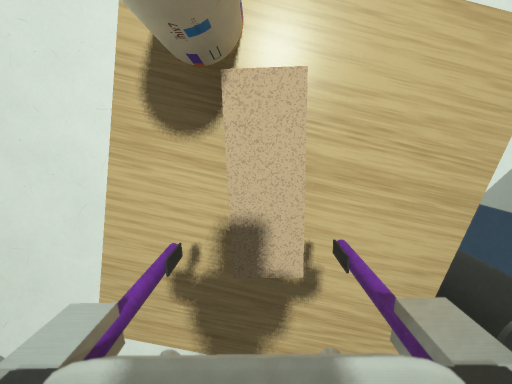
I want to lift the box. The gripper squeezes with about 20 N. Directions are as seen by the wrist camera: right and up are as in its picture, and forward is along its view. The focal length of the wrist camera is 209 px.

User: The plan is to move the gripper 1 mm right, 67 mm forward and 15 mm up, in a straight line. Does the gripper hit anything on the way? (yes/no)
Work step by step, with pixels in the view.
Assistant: Path of the gripper's tip: [256, 247] to [257, 213]
Height above the table: 64 mm to -5 mm
After 64 mm, a finger hits the table at [310, 218].
Answer: yes

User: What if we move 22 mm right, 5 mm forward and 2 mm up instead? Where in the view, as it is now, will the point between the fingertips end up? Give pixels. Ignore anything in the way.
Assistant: [289, 243]

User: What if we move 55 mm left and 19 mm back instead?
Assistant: [154, 257]

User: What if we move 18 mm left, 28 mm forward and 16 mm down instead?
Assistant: [232, 259]
